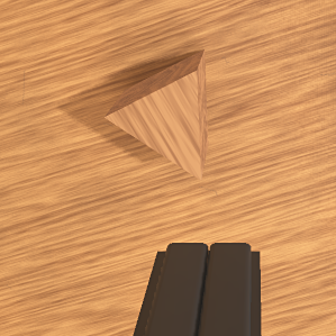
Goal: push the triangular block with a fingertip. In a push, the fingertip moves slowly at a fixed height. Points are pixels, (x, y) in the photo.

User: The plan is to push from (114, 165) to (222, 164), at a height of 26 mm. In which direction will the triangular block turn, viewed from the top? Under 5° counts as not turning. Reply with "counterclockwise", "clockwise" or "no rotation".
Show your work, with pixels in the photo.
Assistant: In the photo, it goes mostly right.
The center of mass is at (173, 108). Projected to the push's height, it's at (172, 112).
The push's line passes below the center of mass.
Pushing right, below the center of mass, turns it counterclockwise.
Answer: counterclockwise
